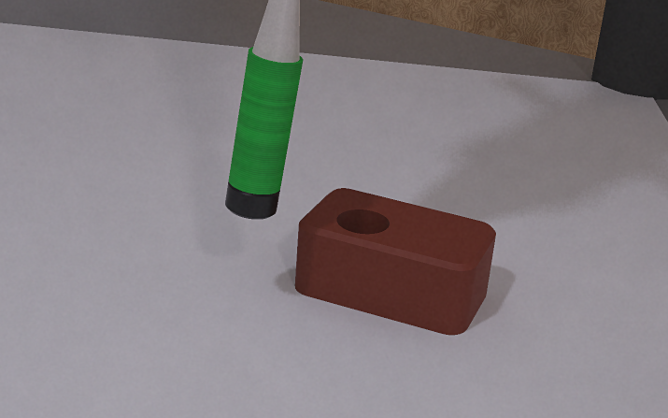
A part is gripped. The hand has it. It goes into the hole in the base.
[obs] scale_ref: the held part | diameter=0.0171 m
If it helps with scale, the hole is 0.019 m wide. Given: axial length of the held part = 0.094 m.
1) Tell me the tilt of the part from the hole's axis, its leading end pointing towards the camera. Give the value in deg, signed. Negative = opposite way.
3
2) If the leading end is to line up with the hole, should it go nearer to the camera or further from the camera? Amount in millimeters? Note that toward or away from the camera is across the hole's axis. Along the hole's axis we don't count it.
21 mm further
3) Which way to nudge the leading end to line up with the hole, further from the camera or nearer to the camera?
Further
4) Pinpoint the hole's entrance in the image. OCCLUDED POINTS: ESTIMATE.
[363, 221]
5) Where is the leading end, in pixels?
[250, 209]
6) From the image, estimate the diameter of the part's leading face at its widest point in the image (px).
46
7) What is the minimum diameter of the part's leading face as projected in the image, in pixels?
19
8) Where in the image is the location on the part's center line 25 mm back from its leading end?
[261, 139]
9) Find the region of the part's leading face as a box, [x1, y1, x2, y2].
[227, 199, 273, 219]
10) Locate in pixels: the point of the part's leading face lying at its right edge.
[273, 213]
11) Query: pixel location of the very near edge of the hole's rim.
[363, 233]
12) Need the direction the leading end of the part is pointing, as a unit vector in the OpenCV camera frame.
[-0.21, 0.89, 0.40]
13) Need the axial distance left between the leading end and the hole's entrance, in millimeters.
12
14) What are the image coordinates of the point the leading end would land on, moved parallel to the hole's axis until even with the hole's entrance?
[249, 242]
